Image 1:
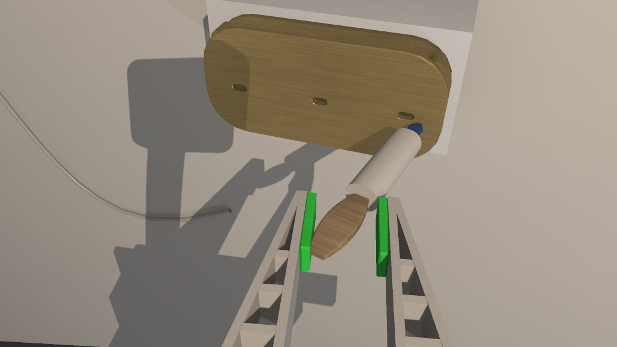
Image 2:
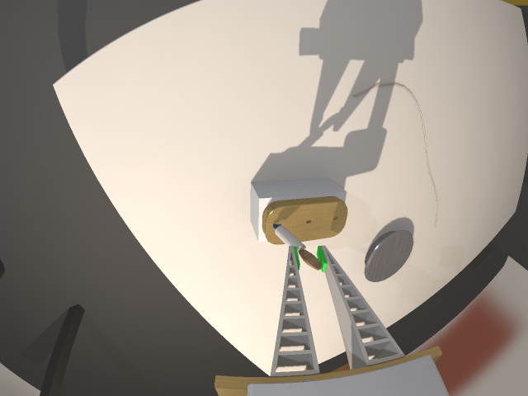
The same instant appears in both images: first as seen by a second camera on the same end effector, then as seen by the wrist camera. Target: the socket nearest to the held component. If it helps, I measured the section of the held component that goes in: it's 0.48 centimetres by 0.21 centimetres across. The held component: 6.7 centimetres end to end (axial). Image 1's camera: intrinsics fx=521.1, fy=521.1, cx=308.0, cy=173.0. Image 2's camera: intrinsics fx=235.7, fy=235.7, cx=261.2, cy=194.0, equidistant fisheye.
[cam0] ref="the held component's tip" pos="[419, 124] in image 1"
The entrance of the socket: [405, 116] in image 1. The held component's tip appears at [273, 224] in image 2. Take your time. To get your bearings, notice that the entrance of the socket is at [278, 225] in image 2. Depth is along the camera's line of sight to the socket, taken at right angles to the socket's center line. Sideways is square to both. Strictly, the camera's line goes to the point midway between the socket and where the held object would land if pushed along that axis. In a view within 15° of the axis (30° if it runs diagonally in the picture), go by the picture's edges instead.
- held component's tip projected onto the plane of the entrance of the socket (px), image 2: [273, 224]
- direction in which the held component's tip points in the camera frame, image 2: [-0.44, -0.37, 0.82]
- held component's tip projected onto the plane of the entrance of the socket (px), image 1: [419, 123]
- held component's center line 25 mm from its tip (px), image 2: [288, 238]

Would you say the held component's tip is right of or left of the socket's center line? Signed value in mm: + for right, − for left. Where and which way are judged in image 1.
4.9
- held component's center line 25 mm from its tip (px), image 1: [387, 164]
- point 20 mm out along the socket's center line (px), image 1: [394, 150]

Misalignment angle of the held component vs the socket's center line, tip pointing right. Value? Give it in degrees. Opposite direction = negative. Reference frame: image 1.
13.2

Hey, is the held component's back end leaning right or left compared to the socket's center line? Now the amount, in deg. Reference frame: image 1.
13.2 deg left

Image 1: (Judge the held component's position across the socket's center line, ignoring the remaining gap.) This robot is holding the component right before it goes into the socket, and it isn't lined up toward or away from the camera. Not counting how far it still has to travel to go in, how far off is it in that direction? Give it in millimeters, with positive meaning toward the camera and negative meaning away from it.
-1.3 mm

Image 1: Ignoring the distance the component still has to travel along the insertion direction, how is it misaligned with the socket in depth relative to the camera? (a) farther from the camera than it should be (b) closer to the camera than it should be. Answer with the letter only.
a
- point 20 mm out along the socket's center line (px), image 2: [285, 237]

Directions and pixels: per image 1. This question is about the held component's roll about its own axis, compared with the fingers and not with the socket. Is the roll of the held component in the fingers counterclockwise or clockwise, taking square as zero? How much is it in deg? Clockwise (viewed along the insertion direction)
0.1 deg counterclockwise

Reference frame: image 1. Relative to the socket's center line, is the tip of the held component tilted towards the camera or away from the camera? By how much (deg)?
1.7 deg towards

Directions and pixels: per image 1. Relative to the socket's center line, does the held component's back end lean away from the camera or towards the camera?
away
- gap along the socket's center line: 0.4 mm
